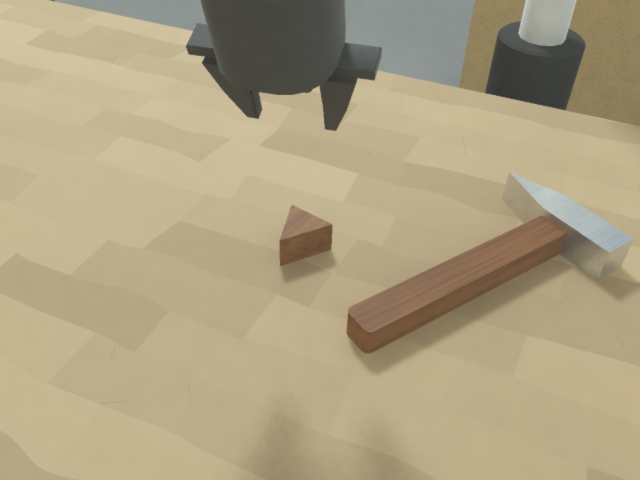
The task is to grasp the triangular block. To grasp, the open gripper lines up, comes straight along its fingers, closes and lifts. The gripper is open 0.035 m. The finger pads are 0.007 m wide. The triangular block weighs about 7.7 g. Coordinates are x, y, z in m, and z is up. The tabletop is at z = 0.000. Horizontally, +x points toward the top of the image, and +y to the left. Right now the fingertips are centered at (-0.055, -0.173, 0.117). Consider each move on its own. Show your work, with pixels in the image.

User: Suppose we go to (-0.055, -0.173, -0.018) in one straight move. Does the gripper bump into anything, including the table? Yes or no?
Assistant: Path of the gripper's tip: (293, 119) to (293, 302)
Height above the table: 0.117 m to -0.018 m
After 0.118 m, a finger hits the table at (319, 292).
Answer: Yes

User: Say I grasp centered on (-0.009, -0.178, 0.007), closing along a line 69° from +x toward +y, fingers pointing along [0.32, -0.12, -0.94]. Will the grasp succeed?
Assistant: Open fingertips: (279, 222) and (326, 235)
Their height above the table: 0.007 m
Way in: a finger hits the triangular block at (324, 226).
Answer: No
